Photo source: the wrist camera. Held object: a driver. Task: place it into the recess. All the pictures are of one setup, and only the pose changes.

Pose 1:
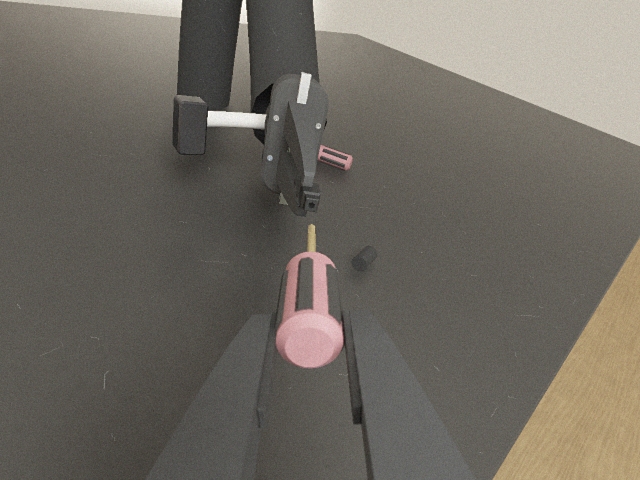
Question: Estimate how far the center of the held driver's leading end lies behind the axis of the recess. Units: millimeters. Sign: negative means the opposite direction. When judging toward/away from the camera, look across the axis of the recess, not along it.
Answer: 1
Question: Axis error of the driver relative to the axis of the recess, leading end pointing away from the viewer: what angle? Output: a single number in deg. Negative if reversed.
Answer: 5
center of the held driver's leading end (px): (311, 227)

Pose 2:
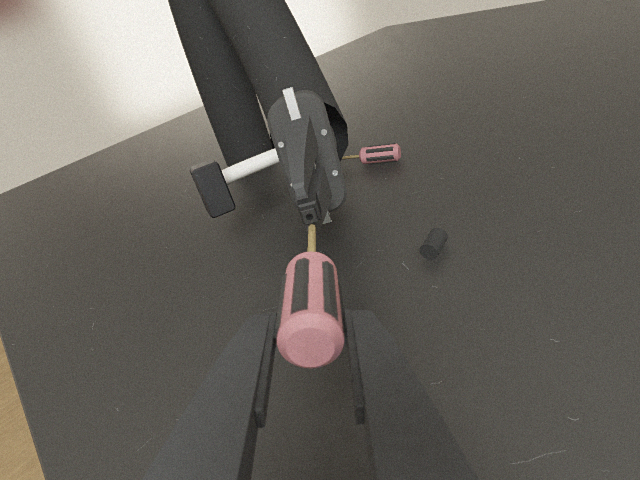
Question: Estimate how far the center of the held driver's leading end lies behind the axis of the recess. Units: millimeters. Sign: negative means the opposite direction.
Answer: 6
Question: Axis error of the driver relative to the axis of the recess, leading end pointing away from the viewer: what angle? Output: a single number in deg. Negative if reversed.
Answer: 0
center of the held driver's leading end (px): (312, 227)

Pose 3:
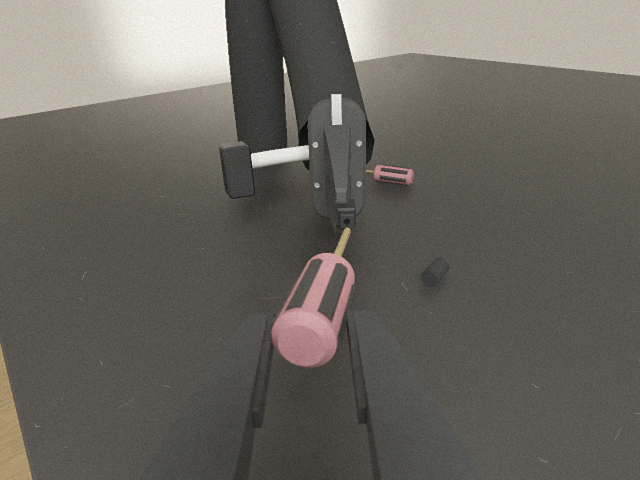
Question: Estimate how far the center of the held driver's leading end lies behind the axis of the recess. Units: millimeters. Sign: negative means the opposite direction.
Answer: 1
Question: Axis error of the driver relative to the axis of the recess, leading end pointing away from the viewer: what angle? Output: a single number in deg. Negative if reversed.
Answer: 2
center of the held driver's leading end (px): (347, 230)

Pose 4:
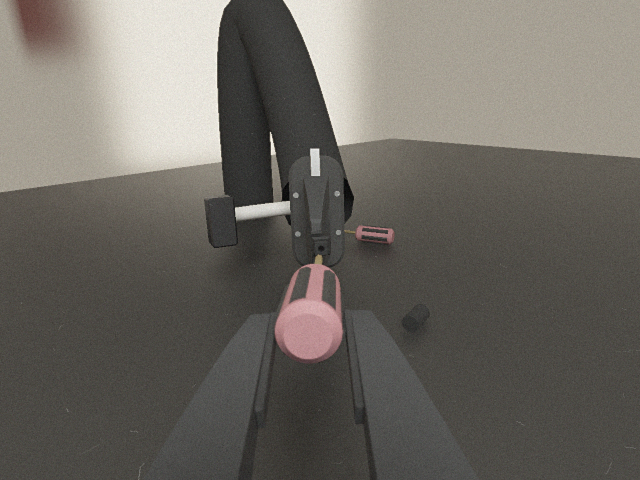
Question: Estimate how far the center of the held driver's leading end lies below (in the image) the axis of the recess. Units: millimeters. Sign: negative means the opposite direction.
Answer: 2
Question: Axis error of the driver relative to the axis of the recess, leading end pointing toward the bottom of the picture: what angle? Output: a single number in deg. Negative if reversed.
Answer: 0
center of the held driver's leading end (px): (319, 257)
